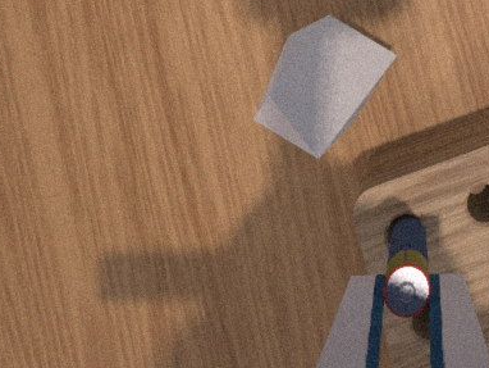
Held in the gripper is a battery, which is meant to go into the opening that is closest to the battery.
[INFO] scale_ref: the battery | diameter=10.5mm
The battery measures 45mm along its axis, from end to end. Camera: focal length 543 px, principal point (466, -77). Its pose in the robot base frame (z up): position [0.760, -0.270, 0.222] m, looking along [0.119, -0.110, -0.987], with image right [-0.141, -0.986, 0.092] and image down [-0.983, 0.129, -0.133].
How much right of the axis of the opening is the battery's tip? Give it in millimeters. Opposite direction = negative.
1.0
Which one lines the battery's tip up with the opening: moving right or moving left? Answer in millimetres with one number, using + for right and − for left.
-1.0
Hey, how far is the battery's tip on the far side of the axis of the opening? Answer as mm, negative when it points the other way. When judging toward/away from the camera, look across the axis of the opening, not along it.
-0.1
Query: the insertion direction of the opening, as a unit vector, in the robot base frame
[0.00, 0.00, -1.00]
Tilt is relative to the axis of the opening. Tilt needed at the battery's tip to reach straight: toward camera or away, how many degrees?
Toward, 8.5°
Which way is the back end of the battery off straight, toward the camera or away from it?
Toward the camera, by 8.5°.
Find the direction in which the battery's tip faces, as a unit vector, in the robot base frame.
[-0.15, 0.02, -0.99]
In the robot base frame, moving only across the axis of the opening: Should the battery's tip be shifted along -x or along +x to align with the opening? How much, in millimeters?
0.1 mm +x
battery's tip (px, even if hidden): (408, 237)
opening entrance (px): (405, 234)
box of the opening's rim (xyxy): [386, 215, 423, 254]
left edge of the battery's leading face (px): (391, 237)
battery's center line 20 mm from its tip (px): (408, 257)
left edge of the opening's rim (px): (386, 235)
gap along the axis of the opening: 1.9 mm
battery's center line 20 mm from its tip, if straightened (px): (407, 270)
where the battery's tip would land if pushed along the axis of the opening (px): (408, 234)
